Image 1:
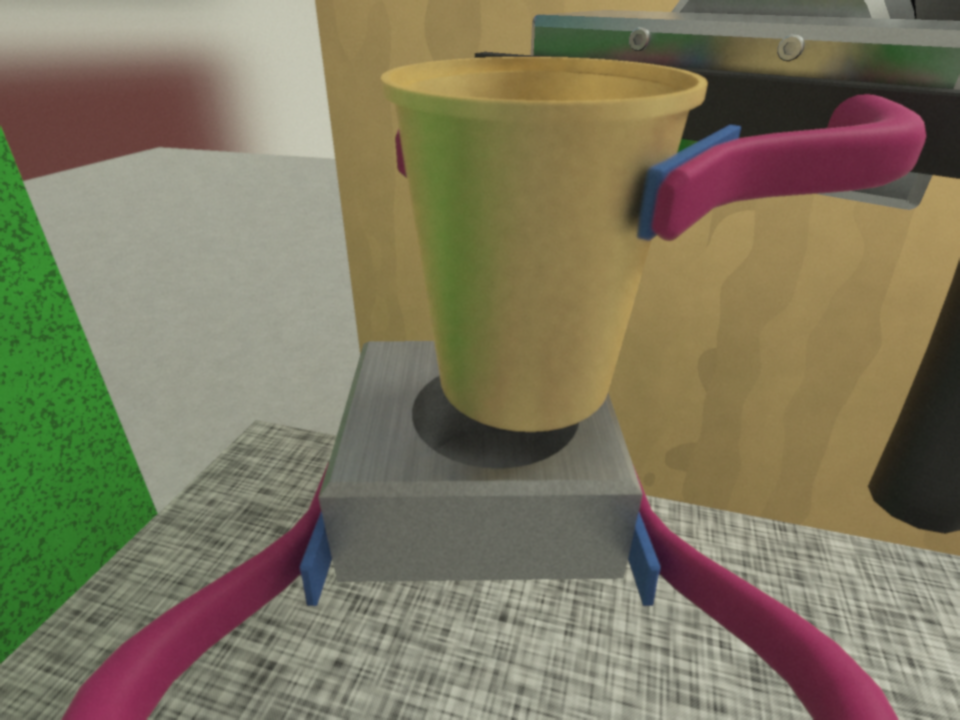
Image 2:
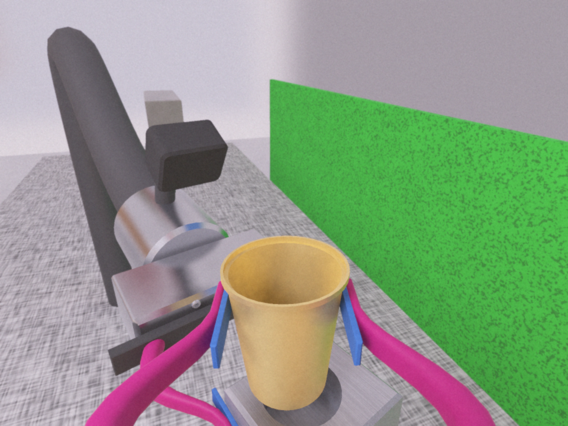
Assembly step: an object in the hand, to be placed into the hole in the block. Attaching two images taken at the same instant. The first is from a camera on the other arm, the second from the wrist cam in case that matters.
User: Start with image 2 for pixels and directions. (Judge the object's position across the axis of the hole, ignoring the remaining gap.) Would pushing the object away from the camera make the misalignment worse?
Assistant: No

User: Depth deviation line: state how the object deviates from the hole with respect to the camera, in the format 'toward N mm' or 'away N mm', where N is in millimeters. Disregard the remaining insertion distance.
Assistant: toward 1 mm

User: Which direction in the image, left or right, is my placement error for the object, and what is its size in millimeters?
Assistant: Left, 6 mm

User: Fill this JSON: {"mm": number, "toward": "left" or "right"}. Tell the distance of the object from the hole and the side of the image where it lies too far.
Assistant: {"mm": 6, "toward": "left"}

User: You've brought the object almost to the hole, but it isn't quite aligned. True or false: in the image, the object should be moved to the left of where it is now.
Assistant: False
